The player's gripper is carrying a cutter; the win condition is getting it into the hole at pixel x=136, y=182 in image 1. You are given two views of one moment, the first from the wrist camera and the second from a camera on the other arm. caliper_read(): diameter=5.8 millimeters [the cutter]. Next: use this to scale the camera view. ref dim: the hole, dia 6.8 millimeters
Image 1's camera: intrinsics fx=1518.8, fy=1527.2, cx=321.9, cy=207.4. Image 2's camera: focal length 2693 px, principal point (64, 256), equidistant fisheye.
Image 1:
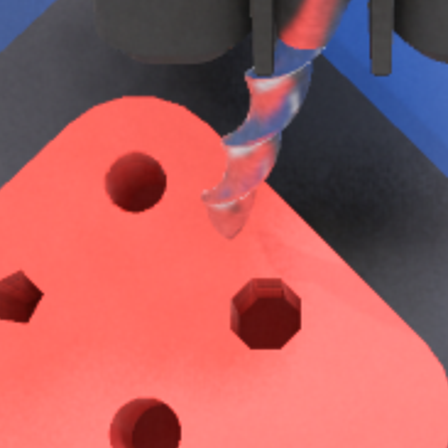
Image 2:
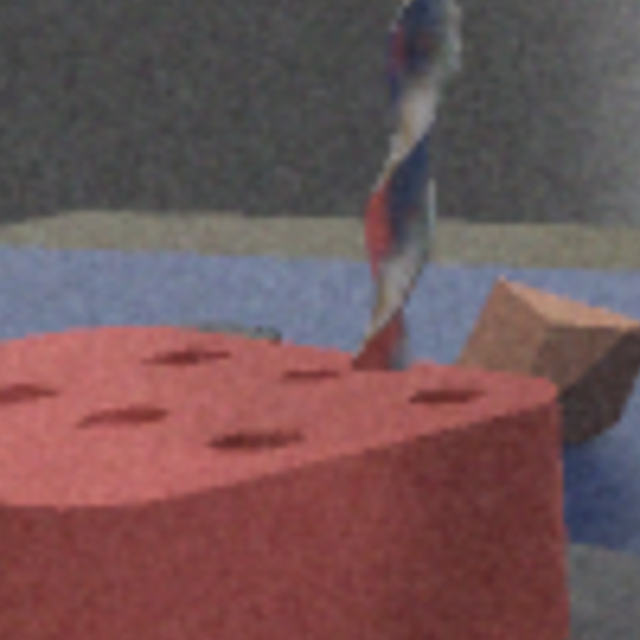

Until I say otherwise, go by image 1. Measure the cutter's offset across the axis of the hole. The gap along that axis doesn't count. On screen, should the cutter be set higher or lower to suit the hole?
higher
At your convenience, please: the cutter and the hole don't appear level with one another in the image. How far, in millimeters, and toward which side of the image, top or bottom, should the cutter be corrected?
Toward the top, 4.6 mm
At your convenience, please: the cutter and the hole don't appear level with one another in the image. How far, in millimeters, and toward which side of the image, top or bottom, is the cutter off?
Toward the bottom, 4.6 mm
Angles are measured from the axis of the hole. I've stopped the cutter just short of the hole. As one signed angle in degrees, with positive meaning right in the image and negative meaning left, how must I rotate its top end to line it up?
-12°
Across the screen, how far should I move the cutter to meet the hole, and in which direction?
9.8 mm to the left
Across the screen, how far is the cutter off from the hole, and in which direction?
9.8 mm to the right
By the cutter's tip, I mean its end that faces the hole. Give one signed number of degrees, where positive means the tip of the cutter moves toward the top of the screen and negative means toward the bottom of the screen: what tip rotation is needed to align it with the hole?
12
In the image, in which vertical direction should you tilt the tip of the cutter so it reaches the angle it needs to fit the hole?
Up
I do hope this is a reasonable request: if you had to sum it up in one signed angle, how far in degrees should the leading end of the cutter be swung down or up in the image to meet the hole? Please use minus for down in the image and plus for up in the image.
+12°
